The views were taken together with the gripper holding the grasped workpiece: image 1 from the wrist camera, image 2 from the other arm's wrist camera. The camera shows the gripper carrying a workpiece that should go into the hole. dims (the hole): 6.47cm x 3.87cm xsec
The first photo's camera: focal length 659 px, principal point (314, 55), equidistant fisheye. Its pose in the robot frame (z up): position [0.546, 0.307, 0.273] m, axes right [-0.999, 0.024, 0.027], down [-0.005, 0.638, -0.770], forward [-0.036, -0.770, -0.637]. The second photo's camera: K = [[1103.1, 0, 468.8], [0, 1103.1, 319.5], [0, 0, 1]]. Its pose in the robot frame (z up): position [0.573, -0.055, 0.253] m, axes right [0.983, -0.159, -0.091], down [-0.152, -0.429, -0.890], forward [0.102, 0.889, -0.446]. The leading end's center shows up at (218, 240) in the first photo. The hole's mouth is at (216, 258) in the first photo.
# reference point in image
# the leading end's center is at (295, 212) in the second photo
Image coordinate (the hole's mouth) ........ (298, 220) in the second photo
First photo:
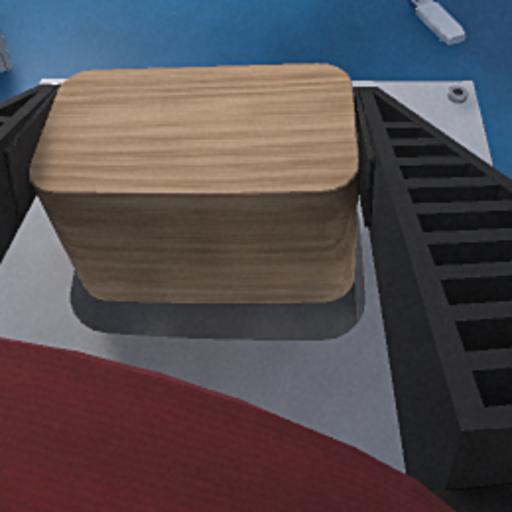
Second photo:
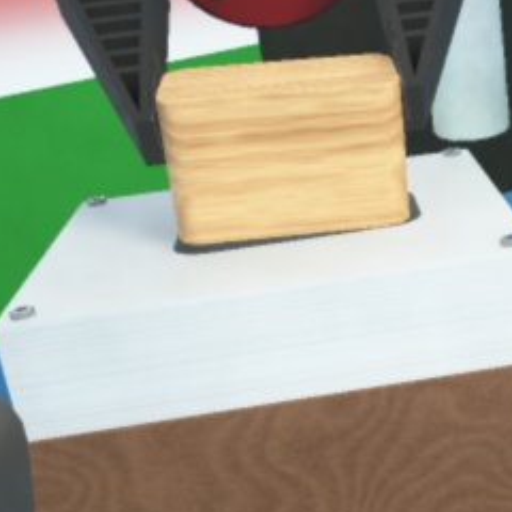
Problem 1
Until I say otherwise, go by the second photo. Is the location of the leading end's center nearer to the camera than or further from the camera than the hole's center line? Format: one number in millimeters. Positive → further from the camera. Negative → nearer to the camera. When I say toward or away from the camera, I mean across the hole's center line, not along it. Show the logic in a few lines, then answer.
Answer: The second photo: leading end at (295, 212), hole at (298, 220)
The first photo: leading end at (218, 240), hole at (216, 258)
Let g be the gap along the axis, d the offset away from the second photo's camera, and s the offset to the right in the second photo
s ≈ -0.5 mm
In the second photo it looks 2.2 mm out along the axis: 0.97 g + 0.25 d = 2.2
In the first photo it looks 3.9 mm out along the axis: 0.47 g - 0.87 d + 0.18 s = 3.9
Solving: g = 3.0 mm, d = -3.0 mm
Final answer: -3.0
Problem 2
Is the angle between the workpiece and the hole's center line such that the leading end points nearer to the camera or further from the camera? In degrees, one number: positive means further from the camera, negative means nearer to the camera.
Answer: +6
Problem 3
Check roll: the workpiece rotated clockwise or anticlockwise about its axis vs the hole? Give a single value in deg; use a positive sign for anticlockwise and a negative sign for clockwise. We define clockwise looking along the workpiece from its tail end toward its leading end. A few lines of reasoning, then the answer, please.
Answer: Across its leading end, its midline runs from (182, 223) to (405, 202)
Matched to the hole, that would run from (182, 223) to (405, 202)
So it's rolled about 0°
Final answer: 0
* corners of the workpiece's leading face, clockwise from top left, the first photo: (105, 183), (347, 180), (356, 301), (78, 299)
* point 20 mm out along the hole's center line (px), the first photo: (207, 212)
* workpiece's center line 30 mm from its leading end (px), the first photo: (197, 147)
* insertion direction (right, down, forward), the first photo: [-0.03, 0.71, 0.71]
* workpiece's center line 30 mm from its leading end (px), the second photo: (281, 101)
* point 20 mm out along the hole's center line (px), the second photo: (286, 147)
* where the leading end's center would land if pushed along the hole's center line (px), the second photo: (297, 223)
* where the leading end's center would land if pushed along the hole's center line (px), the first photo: (219, 246)
